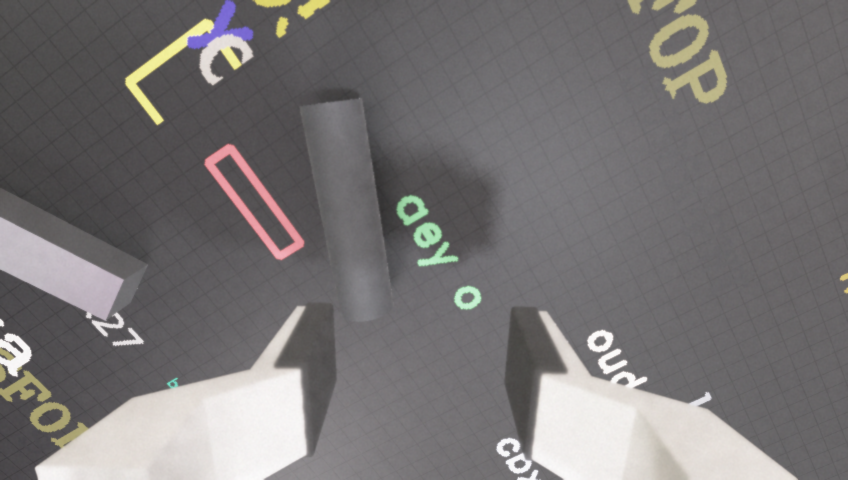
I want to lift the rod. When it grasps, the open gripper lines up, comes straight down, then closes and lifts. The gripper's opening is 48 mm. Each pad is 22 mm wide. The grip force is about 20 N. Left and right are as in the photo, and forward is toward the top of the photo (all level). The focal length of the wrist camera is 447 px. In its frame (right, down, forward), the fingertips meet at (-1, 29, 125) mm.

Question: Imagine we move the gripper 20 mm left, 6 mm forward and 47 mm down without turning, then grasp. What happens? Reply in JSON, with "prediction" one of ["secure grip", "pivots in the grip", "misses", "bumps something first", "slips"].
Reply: {"prediction": "slips"}

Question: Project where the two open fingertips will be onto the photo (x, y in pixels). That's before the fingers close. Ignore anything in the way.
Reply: (305, 260) and (433, 263)

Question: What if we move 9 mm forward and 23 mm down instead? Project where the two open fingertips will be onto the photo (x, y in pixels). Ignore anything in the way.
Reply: (347, 279) and (496, 282)

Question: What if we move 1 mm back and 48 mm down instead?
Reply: (359, 278) and (485, 281)

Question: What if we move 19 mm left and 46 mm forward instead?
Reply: (244, 179) and (439, 183)
